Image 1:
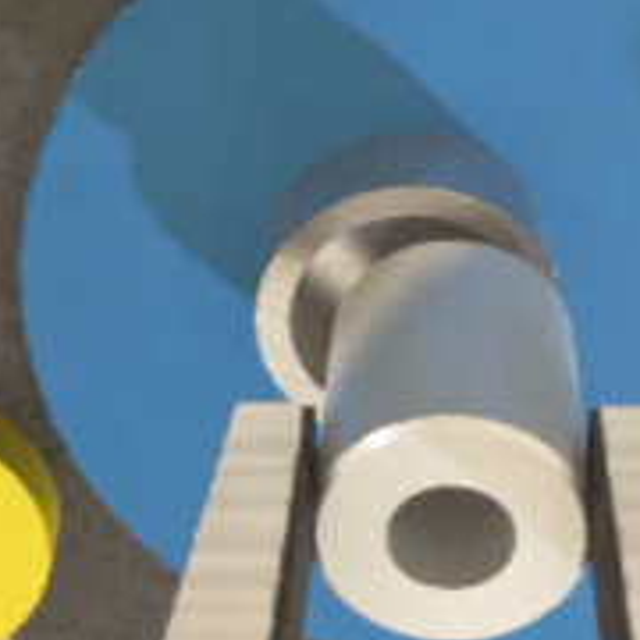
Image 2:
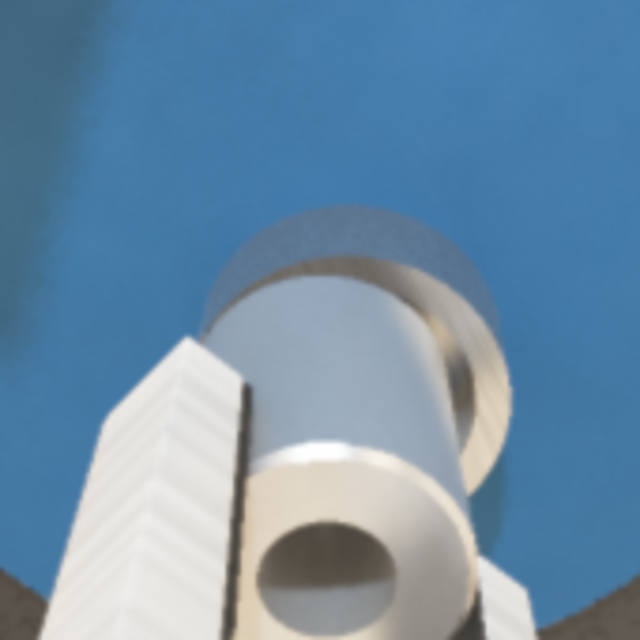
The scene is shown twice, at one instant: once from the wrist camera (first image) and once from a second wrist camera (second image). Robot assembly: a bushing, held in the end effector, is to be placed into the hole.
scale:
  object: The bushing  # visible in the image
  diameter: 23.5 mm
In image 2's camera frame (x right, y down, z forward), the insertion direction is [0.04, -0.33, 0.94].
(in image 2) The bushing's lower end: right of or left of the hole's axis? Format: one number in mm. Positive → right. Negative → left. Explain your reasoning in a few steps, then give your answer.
Leading end at (320, 389), hole at (348, 402)
Gap along the axis ≈ 3.2 mm
Pushed straight in, it lands at (321, 372)
Its miss has a component of 28.8 px left
Scale that way ≈ 10.6 px/mm
Offset = 28.8 / 10.6 = 2.7 mm
Answer: -2.7

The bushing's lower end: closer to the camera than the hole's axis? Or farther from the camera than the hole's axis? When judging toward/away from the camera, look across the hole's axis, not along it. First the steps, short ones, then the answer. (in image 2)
Image 2: leading end at (320, 389), hole at (348, 402)
Image 1: leading end at (452, 344), hole at (409, 321)
Let g be the gap along the axis, d the offset away from image 2's camera, and s the offset to the right in image 2
s ≈ -2.7 mm
In image 2 it looks -1.1 mm out along the axis: 0.49 g + 0.87 d + 0.01 s = -1.1
In image 1 it looks 2.5 mm out along the axis: 0.55 g - 0.66 d + 0.5 s = 2.5
Solving: g = 3.3 mm, d = -3.1 mm
Answer: closer
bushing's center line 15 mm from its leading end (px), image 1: (451, 440)
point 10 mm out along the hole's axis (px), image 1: (413, 380)
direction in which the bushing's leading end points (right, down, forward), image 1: [0.02, -0.42, 0.91]
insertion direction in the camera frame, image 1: [-0.04, -0.42, 0.91]
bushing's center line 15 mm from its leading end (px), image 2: (323, 484)
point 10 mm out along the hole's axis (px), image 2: (347, 459)
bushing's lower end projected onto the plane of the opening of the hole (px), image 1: (450, 325)

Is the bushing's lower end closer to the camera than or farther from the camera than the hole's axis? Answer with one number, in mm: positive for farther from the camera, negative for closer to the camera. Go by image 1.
0.9

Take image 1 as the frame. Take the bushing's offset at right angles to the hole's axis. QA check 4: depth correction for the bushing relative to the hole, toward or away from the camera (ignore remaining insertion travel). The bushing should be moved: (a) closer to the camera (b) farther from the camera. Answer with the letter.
a
